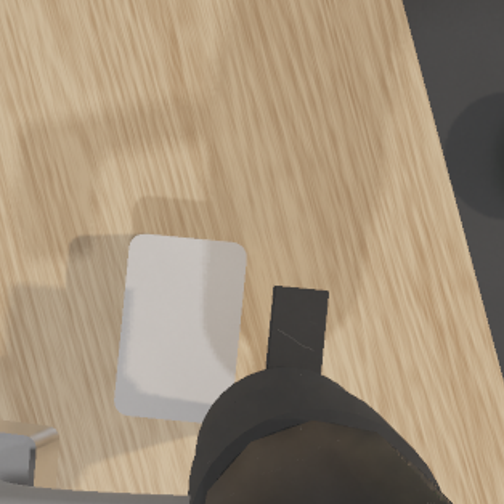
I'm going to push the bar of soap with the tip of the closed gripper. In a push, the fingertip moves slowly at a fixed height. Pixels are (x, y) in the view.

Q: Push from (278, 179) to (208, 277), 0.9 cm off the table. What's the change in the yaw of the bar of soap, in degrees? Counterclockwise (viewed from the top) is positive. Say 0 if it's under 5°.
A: 0
